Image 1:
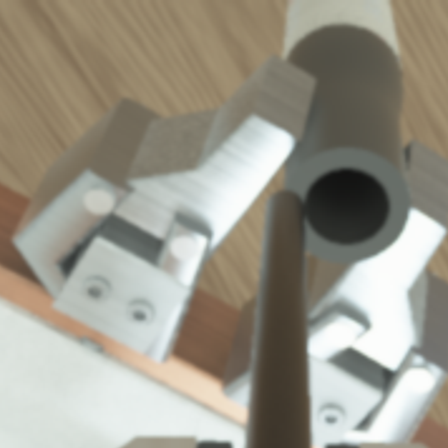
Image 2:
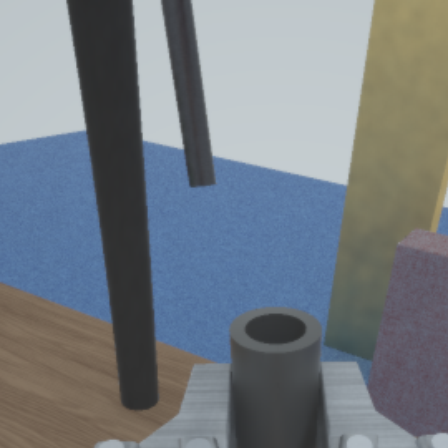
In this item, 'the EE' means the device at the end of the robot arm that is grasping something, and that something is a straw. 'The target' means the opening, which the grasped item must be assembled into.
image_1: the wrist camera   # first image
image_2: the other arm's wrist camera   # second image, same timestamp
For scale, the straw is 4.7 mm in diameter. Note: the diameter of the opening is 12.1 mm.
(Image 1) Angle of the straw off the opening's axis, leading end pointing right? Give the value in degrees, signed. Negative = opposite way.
-1
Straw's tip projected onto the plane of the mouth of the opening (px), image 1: [289, 136]
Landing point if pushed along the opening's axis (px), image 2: [213, 317]
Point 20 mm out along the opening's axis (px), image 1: [348, 267]
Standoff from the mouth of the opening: 25.8 mm
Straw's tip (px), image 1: [285, 208]
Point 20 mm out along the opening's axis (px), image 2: [275, 227]
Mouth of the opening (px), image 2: [275, 328]
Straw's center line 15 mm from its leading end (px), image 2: [188, 86]
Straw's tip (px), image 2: [202, 185]
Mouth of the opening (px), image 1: [346, 206]
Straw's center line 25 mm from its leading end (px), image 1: [283, 258]
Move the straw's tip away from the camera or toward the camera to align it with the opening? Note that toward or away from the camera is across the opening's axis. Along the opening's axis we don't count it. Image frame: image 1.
Away
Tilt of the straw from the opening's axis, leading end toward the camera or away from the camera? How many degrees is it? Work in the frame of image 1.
Away, 11°
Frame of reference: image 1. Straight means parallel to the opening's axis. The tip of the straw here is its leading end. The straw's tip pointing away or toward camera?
away
